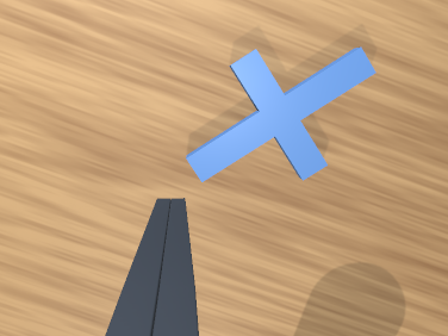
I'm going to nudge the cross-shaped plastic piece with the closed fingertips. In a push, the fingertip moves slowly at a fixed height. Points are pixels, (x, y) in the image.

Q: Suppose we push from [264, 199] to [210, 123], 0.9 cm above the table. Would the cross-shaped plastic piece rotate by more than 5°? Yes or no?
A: Yes
